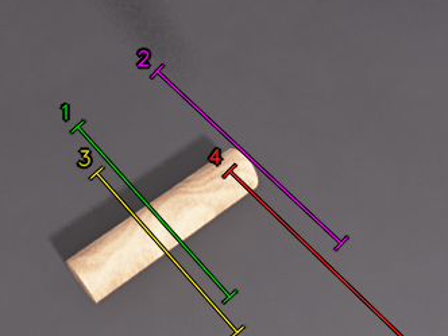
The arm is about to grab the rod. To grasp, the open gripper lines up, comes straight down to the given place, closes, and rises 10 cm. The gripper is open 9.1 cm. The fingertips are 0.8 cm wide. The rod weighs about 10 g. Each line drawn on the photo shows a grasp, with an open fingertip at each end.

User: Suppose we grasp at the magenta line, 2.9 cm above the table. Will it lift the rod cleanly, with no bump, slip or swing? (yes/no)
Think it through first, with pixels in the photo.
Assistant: Open fingertips: (157, 71) and (341, 243)
Way in: clear.
Between the pads: nothing. They close 1.1 cm short of it.
Answer: no
